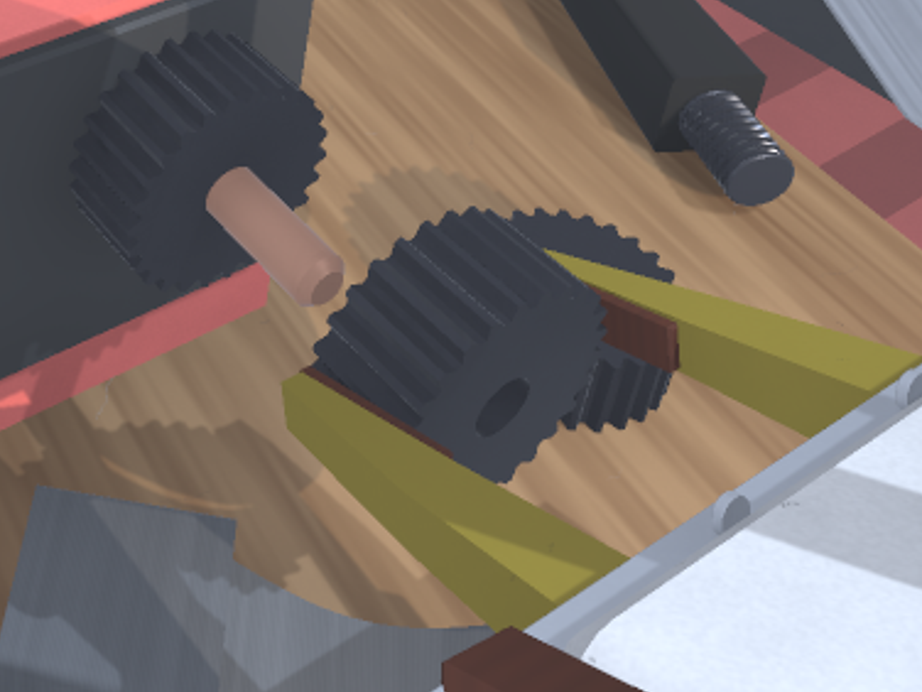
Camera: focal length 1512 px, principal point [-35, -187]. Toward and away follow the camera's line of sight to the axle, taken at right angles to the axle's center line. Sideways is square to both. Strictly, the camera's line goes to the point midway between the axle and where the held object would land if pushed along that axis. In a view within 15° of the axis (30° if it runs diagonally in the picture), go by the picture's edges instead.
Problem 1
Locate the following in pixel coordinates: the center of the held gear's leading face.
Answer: [410, 322]
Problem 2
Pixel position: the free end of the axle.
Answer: [327, 288]
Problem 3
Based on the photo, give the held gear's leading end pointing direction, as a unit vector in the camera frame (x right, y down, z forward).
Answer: [-0.50, -0.42, 0.75]
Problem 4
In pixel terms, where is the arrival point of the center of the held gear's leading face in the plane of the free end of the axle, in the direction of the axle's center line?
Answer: [349, 263]
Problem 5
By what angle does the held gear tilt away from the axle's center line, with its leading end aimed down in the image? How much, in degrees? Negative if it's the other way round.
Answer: 1
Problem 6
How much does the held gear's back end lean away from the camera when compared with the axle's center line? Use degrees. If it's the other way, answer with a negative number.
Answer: 0
